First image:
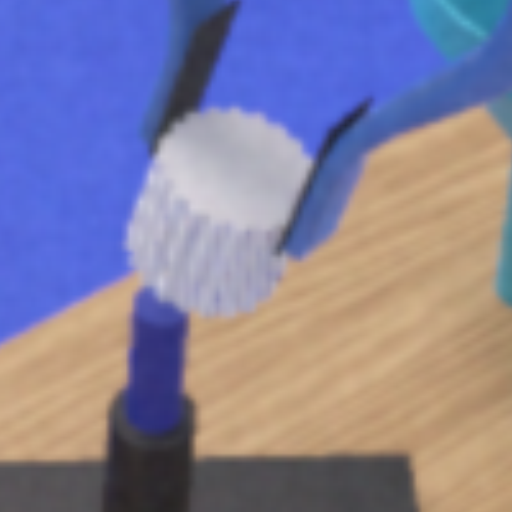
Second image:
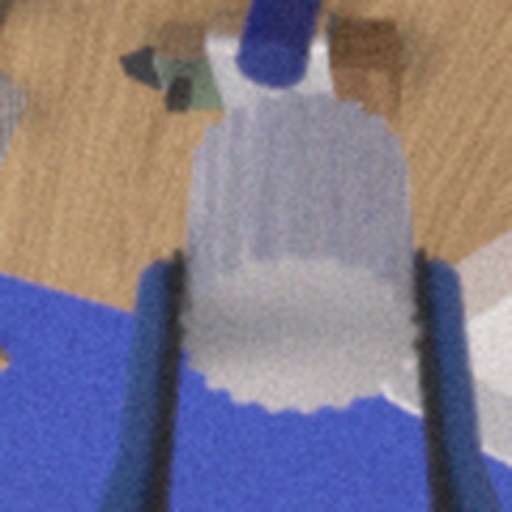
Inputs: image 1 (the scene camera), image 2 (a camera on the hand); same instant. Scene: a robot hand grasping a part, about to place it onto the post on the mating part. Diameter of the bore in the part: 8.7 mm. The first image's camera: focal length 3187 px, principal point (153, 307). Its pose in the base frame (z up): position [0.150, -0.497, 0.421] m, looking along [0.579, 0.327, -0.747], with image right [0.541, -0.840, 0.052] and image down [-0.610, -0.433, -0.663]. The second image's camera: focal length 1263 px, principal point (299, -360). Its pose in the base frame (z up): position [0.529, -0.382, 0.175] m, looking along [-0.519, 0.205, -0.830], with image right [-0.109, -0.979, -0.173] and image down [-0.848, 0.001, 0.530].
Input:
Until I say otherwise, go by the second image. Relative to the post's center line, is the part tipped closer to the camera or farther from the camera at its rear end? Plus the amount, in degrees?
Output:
closer, 7°
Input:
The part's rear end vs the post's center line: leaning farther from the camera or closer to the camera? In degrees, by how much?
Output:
closer, 7°
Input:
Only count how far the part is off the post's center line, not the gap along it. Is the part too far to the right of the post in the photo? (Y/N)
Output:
Y
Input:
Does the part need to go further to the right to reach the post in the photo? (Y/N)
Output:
N
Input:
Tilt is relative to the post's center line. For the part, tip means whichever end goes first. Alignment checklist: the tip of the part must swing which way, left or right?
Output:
right
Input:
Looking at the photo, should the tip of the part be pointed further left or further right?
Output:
It should be pointed further right.
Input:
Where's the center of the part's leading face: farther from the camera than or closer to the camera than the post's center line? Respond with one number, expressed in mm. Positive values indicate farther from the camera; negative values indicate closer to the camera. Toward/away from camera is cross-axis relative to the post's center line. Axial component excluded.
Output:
-2.0
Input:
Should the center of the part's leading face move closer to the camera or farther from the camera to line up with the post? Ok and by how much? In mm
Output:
farther, 2.0 mm
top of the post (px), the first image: (161, 303)
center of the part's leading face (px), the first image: (203, 256)
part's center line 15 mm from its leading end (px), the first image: (232, 186)
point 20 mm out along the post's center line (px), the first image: (169, 207)
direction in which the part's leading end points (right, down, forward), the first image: [-0.25, 0.62, 0.75]
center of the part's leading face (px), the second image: (299, 167)
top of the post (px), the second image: (271, 64)
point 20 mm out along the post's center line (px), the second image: (232, 226)
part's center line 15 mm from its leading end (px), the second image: (299, 300)
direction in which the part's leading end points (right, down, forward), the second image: [0.00, -0.45, 0.89]
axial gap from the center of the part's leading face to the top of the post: 13.1 mm
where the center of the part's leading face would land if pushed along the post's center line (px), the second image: (319, 64)
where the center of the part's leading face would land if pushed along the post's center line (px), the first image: (197, 318)
